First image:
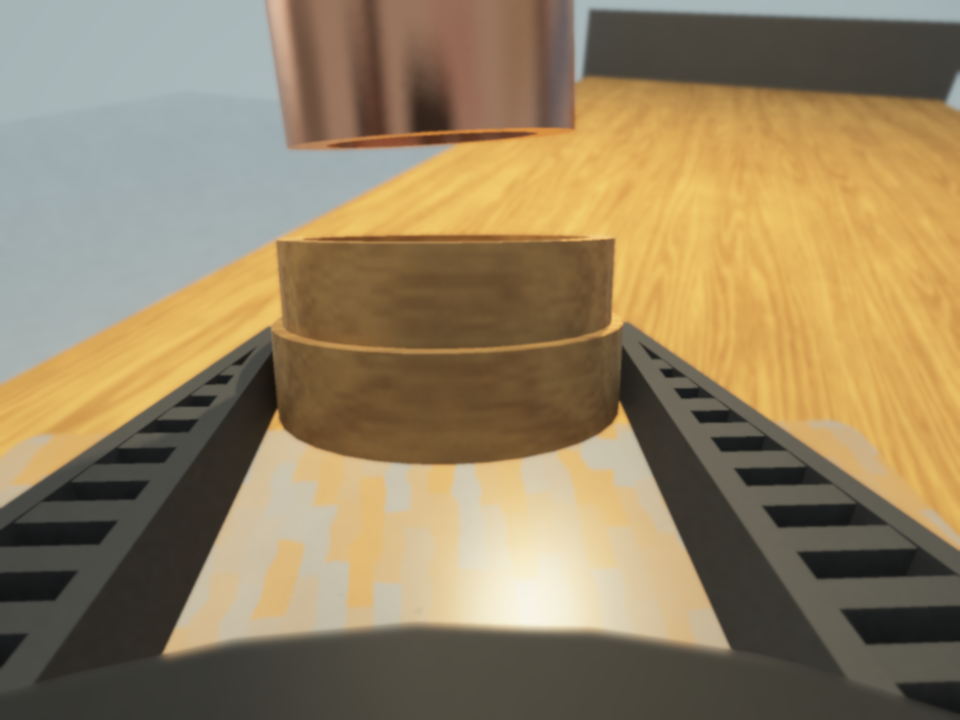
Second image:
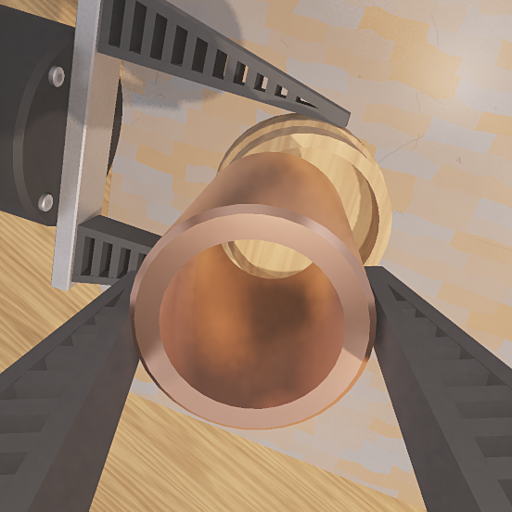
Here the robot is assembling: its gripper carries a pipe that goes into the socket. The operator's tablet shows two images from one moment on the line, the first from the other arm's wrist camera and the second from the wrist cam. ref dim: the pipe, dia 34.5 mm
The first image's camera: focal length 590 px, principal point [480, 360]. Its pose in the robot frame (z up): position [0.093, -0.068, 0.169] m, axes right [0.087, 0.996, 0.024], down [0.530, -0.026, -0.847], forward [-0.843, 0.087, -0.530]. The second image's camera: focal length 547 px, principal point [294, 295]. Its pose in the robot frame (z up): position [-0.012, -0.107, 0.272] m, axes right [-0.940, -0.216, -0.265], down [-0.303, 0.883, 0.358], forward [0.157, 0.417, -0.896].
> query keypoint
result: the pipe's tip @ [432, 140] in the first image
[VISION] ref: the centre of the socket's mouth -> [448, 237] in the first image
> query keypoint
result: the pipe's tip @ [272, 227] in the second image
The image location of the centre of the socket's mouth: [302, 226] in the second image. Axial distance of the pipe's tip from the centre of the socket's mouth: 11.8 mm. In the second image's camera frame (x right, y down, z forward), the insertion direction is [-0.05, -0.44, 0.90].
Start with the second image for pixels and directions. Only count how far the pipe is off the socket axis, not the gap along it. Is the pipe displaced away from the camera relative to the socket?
No

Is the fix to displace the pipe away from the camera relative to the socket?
Yes

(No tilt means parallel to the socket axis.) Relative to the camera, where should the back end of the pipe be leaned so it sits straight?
Away from the camera

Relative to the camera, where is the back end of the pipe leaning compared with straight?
Toward the camera

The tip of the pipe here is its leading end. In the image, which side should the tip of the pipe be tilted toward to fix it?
Left

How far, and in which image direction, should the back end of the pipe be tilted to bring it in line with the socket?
3.2° to the right

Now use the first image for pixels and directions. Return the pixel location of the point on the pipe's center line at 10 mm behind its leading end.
[425, 49]

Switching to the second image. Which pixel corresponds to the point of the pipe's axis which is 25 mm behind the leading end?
[265, 259]

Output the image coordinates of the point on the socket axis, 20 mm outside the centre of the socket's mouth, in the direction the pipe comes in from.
[308, 254]

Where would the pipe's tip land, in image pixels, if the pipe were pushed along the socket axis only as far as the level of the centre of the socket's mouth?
[271, 212]

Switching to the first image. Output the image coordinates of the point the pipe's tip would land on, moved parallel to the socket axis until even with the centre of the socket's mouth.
[435, 239]

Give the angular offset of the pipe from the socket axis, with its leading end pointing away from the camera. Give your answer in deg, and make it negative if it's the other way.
4.8

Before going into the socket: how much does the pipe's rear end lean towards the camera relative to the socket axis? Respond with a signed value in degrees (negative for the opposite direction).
4.8
